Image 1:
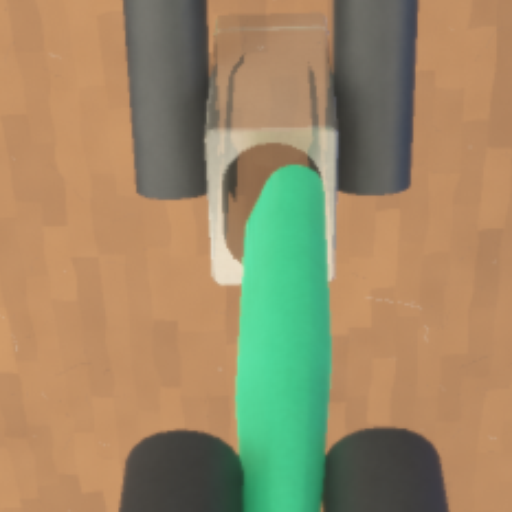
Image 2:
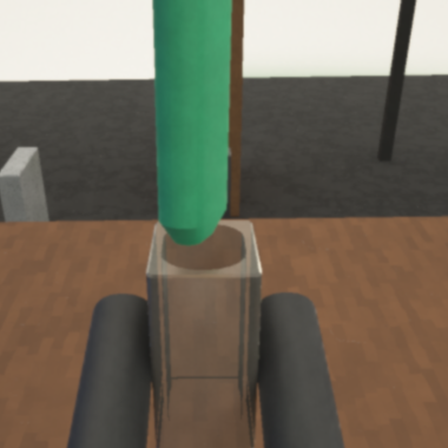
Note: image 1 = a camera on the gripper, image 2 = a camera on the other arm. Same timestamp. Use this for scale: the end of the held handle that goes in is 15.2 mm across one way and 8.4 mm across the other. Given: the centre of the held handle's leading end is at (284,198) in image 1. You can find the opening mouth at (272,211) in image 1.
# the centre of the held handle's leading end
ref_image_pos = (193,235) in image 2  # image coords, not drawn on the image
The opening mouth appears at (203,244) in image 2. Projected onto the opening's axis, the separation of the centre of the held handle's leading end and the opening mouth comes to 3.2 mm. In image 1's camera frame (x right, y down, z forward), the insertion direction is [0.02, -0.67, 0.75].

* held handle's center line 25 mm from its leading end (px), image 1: (283,295)
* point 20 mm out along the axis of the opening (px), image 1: (272,285)
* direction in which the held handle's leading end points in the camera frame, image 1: [0.03, -0.67, 0.75]
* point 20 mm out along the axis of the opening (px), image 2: (202,130)
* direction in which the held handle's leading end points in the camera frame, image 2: [0.00, 0.87, 0.48]
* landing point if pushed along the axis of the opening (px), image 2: (193,253)
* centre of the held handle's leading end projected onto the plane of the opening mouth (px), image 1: (284,188)
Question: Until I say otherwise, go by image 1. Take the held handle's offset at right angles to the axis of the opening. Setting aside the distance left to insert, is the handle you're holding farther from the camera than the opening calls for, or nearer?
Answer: Nearer
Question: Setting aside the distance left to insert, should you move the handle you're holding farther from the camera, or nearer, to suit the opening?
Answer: Farther
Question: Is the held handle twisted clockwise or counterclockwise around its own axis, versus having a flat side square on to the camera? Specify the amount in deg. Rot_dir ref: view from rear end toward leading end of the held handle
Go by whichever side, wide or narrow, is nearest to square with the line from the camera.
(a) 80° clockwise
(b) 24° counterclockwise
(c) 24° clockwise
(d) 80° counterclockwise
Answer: c
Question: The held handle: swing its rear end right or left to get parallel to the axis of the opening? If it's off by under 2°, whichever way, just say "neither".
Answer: neither
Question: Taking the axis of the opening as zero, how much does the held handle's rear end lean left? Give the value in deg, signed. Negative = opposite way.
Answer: 1
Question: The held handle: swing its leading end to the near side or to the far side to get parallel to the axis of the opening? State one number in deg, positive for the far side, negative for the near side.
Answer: 0
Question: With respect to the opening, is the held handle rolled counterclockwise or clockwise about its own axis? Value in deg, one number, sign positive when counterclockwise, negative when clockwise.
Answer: -25
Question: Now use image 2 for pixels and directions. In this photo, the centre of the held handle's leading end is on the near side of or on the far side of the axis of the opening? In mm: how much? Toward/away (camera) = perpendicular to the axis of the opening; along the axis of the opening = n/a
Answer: 3.7 mm to the near side
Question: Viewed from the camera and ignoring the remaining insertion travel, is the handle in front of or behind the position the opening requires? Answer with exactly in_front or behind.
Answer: in_front
